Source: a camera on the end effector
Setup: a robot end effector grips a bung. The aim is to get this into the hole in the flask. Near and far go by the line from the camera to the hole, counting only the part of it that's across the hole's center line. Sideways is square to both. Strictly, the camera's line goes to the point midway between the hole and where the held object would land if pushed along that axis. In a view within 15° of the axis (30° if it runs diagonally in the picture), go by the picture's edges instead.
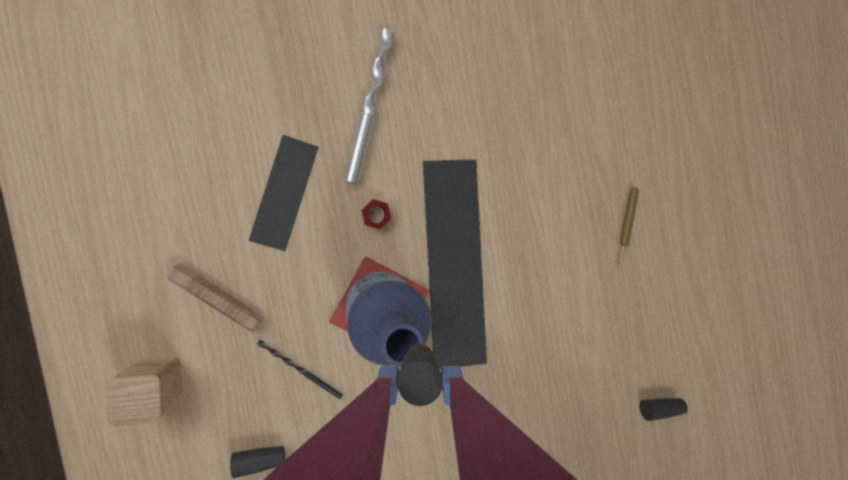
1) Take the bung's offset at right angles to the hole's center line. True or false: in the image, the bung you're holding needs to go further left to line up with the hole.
True
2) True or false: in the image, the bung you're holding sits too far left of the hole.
False
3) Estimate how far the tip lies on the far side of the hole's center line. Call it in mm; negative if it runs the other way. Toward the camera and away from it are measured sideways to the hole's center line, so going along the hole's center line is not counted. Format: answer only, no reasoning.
2.8
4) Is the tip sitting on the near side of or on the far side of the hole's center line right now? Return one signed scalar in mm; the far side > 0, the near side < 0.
2.8
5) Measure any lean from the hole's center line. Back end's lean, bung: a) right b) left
b
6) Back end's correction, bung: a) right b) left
a
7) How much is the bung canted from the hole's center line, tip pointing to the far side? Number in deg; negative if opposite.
6
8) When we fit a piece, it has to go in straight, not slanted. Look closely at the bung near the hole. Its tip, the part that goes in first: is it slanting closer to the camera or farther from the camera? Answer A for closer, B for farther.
B
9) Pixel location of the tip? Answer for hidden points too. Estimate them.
(420, 358)
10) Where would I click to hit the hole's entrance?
(402, 345)
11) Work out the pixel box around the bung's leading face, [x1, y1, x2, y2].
[406, 344, 433, 371]
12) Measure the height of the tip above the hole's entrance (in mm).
20.3 mm
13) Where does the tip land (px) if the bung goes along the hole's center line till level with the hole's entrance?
(412, 346)
